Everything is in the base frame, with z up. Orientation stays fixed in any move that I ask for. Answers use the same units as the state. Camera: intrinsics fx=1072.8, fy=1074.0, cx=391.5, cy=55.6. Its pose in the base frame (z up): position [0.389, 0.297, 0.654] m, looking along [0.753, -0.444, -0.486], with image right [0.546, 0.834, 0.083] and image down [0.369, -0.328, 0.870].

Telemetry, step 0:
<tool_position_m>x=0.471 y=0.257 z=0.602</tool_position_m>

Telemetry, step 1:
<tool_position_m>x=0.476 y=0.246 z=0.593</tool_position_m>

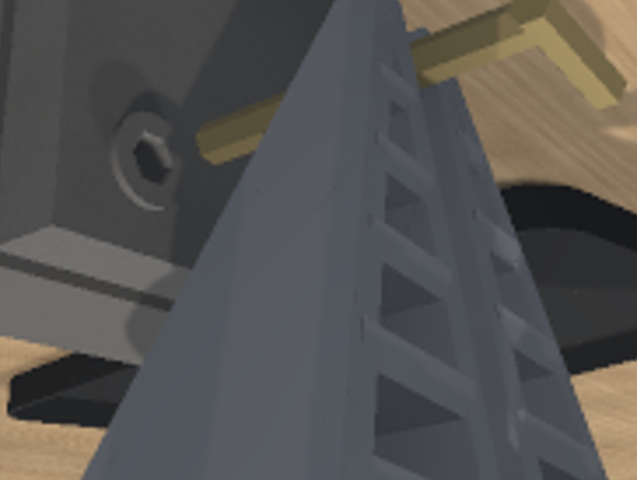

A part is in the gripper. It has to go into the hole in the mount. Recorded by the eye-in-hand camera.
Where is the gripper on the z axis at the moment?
0.593

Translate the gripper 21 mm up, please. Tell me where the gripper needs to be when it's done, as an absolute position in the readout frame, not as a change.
x=0.476 y=0.246 z=0.614

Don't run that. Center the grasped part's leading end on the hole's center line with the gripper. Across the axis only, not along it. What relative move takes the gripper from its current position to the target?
x=-0.005 y=0.000 z=0.002

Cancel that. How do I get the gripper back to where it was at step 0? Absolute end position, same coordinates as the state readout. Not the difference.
x=0.471 y=0.257 z=0.602
